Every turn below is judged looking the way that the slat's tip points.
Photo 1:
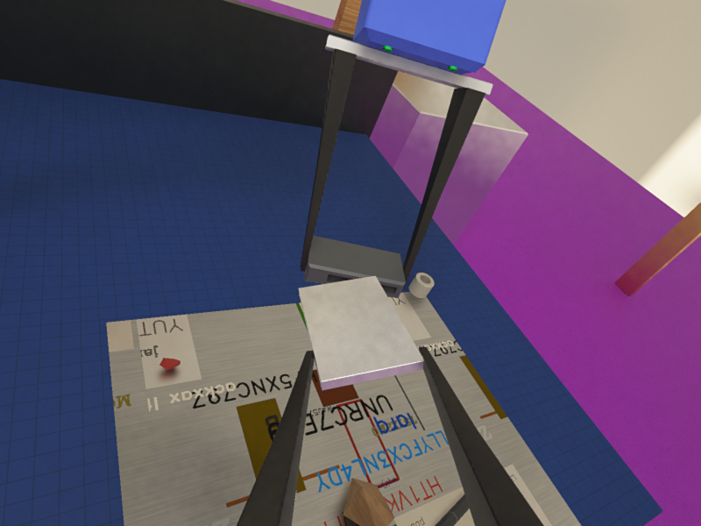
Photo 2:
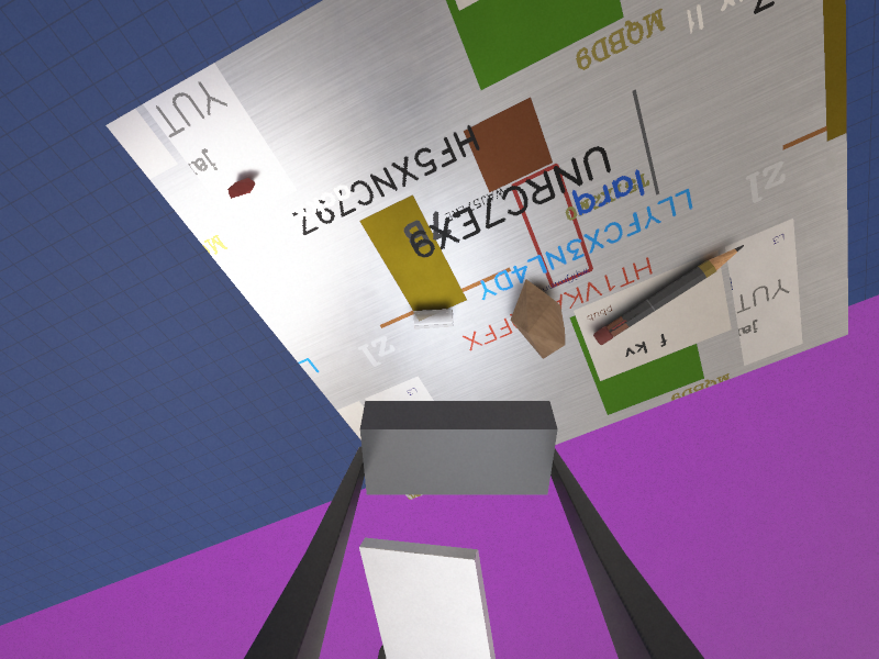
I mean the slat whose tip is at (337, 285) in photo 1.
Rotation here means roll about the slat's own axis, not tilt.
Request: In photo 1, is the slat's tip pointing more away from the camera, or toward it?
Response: away
